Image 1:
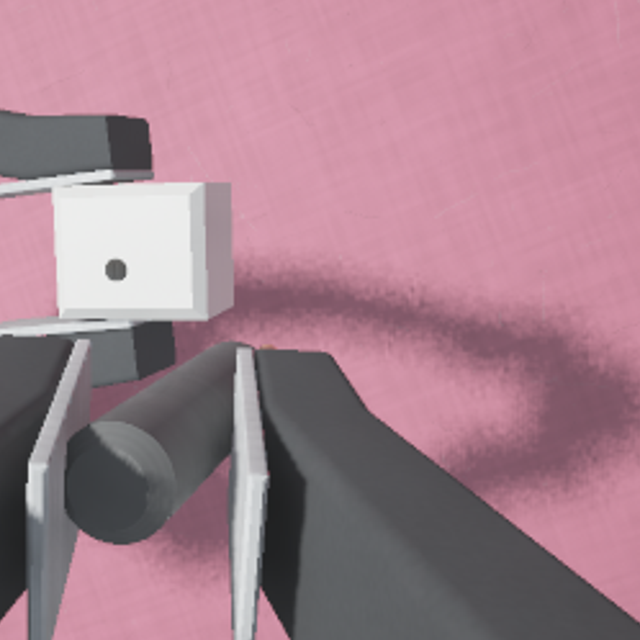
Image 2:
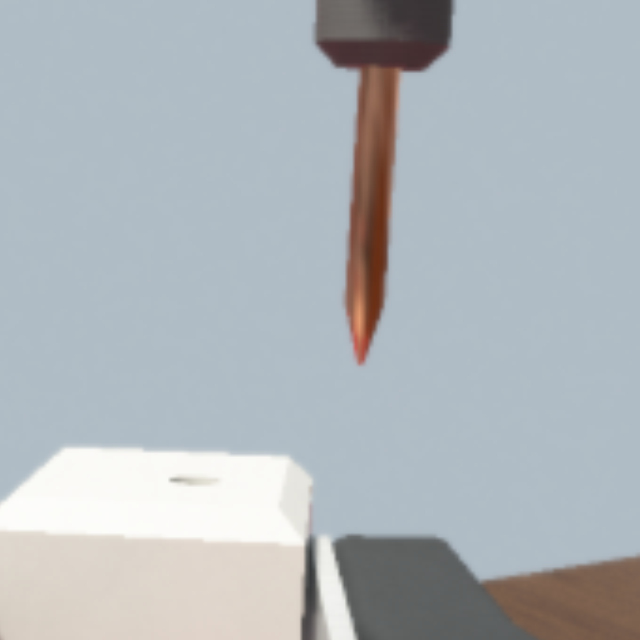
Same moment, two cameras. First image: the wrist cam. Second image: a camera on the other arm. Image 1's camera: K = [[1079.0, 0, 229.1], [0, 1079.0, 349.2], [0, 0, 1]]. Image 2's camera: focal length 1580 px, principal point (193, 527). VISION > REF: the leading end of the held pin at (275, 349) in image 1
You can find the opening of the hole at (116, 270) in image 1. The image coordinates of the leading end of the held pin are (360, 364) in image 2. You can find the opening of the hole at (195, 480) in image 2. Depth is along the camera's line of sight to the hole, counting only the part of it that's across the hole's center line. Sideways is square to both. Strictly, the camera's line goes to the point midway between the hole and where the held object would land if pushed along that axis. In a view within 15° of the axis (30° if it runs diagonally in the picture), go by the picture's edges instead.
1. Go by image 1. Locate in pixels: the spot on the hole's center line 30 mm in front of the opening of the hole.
(50, 286)
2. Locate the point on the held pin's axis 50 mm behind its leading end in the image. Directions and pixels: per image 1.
(191, 419)
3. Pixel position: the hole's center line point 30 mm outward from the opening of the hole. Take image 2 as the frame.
(208, 81)
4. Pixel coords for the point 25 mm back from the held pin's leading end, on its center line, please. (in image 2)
(378, 89)
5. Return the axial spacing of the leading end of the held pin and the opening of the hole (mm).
6.7 mm
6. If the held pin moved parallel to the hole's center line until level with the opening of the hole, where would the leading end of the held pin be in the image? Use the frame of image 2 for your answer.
(356, 434)
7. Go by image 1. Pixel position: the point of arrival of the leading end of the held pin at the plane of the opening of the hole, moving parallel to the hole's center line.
(282, 344)
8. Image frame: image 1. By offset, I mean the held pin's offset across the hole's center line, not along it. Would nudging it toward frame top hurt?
No
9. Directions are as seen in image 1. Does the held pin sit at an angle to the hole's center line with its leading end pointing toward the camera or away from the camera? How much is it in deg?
toward, 1°
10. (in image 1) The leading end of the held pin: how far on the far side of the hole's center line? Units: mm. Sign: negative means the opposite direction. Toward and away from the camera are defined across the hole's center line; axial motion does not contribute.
-21.5
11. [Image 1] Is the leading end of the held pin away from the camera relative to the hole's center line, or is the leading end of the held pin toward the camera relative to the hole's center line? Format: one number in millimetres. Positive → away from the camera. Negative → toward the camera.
-21.5
